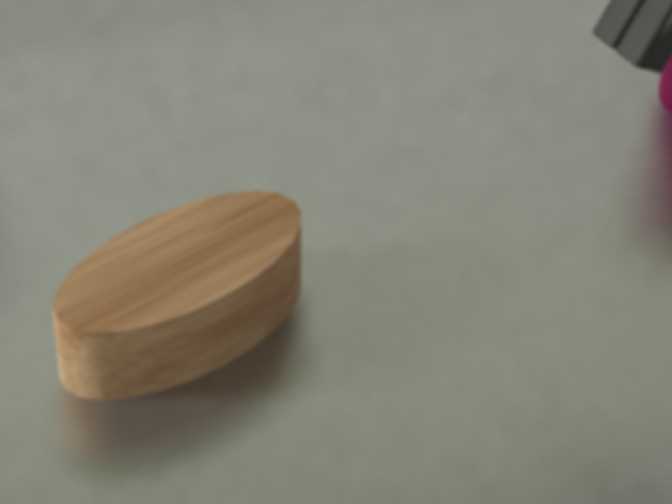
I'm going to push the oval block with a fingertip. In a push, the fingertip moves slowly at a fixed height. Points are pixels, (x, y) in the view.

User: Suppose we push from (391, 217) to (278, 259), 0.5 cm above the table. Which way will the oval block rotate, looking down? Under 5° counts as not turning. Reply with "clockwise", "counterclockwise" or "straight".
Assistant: straight
